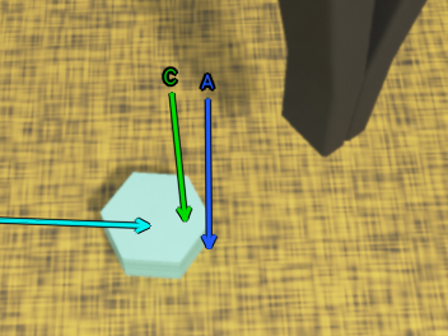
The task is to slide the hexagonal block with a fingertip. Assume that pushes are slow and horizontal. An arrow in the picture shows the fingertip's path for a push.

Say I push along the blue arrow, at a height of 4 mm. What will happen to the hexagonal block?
It slides, and turns clockwise by about 50° (seen from above).
